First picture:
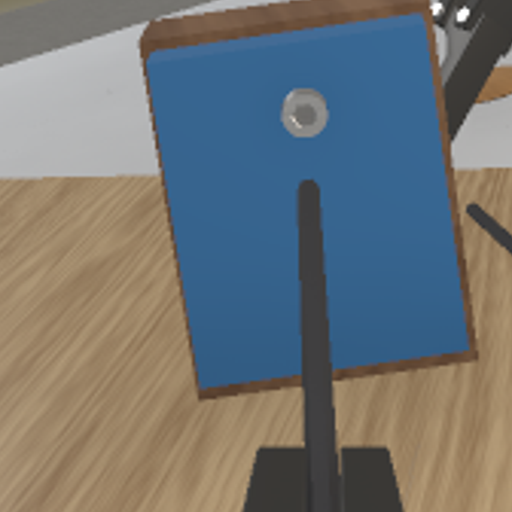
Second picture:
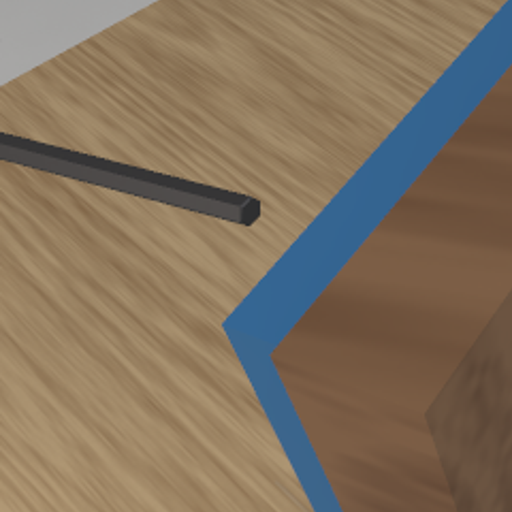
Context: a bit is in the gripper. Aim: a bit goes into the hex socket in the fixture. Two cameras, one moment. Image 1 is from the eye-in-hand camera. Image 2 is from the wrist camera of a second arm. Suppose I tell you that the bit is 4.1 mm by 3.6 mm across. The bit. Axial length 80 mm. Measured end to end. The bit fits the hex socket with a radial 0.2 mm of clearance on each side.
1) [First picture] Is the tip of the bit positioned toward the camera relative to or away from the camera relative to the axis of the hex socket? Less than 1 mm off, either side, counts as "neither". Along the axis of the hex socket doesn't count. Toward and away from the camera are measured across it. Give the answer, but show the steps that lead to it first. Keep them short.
The first picture: tip at (308, 188), hex socket at (304, 116)
The second picture: tip at (251, 211), hex socket at (375, 225)
Let g be the gap along the axis, d the offset away from the first picture's camera, and s the offset to the right in the first picture
s ≈ 0.6 mm
In the first picture it looks 12.8 mm out along the axis: 0.33 g + 0.94 d = 12.8
In the second picture it looks 15.4 mm out along the axis: 0.85 g - 0.47 d + 0.24 s = 15.4
Solving: g = 21.3 mm, d = 6.1 mm
=> away
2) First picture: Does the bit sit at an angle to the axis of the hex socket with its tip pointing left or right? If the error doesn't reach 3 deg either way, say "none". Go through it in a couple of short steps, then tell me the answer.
Tip at (308, 188)
50 mm back along its center line: (316, 362)
If it were straight, that would be at (309, 334)
The difference has a component of 6.7 px right
At about 7.23 px/mm, that's 6.7 / 7.23 = 0.9 mm
Its tail end leans asin(0.9 / 50) = 1° that way, so its tip points left
=> none
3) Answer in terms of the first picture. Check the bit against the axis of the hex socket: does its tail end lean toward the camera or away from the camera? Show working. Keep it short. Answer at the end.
Tip at (308, 188)
50 mm back along its center line: (316, 362)
If it were straight, that would be at (309, 334)
The difference has a component of 29.0 px away from the camera
At about 6.8 px/mm, that's 29.0 / 6.8 = 4.3 mm
Its tail end leans asin(4.3 / 50) = 5° that way, so its tip points toward the camera
=> away
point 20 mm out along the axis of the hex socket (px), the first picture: (304, 153)
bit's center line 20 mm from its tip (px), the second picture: (137, 181)
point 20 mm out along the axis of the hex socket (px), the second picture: (243, 182)
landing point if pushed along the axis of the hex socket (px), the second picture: (388, 257)
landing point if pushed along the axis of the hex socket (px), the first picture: (307, 145)
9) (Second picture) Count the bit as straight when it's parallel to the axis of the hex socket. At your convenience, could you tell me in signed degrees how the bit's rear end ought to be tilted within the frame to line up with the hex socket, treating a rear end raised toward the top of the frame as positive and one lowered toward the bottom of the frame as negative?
+3°
